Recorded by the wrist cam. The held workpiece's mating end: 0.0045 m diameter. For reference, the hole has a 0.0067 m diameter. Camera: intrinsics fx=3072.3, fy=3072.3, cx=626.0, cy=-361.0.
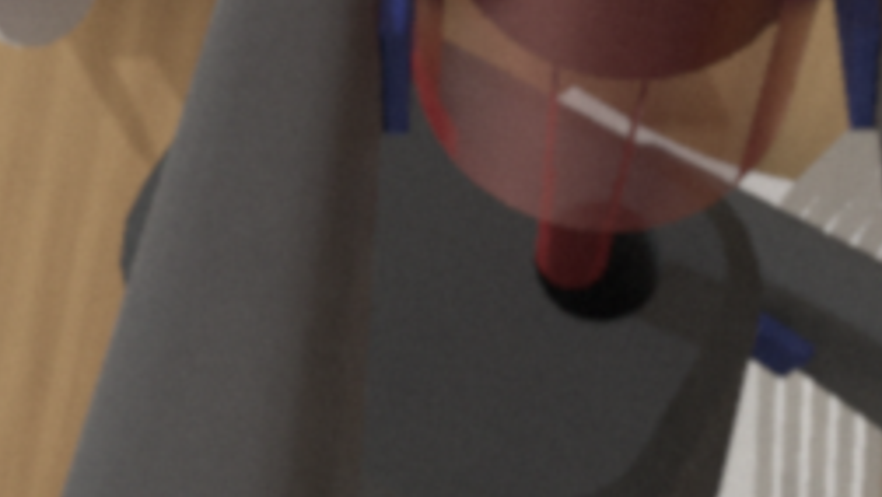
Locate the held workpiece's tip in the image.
(571, 253)
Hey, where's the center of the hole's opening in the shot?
(599, 261)
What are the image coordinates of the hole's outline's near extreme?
(594, 323)
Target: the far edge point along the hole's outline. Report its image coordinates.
(604, 200)
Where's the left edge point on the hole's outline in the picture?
(534, 255)
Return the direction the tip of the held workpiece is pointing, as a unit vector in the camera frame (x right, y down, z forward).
[-0.08, 0.54, 0.84]
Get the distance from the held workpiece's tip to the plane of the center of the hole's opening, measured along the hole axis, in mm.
0.2 mm
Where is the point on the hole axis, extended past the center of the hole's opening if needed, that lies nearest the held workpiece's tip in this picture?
(599, 259)
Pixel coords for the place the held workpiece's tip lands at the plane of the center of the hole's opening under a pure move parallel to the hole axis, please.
(571, 255)
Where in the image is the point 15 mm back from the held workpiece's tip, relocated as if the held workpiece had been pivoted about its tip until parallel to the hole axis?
(580, 134)
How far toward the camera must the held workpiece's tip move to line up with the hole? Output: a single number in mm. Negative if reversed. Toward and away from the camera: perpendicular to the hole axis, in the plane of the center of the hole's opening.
0.2
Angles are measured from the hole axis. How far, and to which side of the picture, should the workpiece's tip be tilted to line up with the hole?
2° to the right
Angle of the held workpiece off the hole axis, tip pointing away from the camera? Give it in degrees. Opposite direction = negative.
0
